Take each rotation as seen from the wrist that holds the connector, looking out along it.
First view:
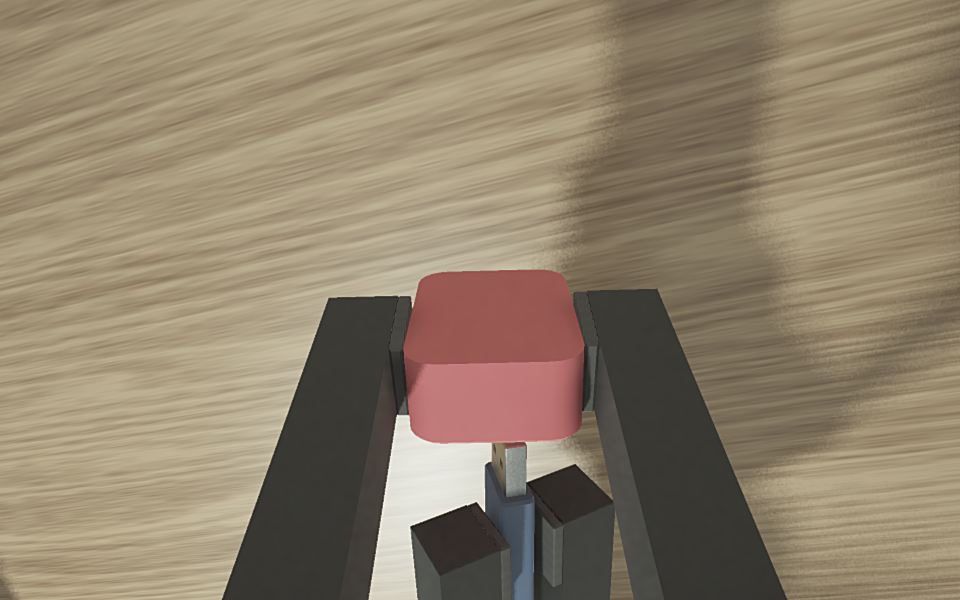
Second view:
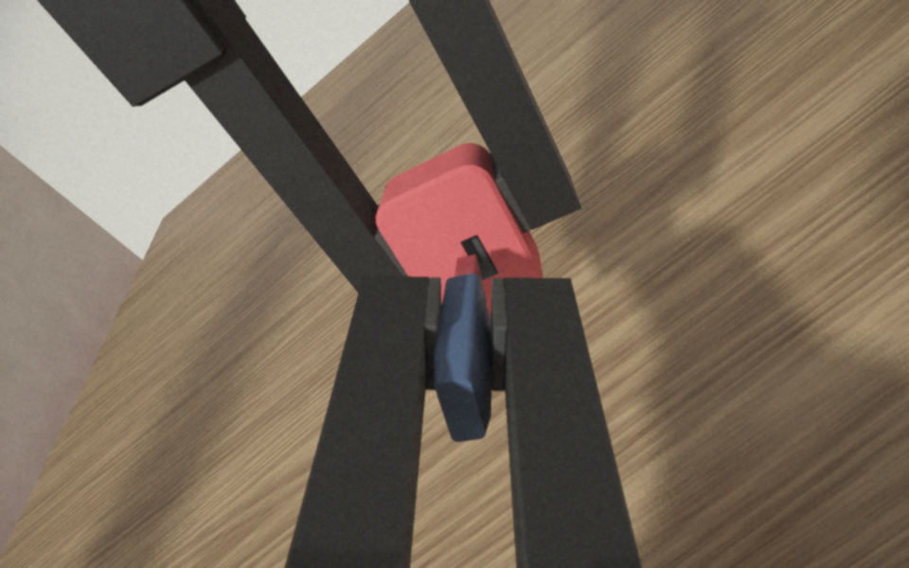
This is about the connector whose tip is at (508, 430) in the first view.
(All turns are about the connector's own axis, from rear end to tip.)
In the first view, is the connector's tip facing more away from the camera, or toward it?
Toward
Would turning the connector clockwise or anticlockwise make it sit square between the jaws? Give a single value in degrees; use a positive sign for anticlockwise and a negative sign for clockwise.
-14
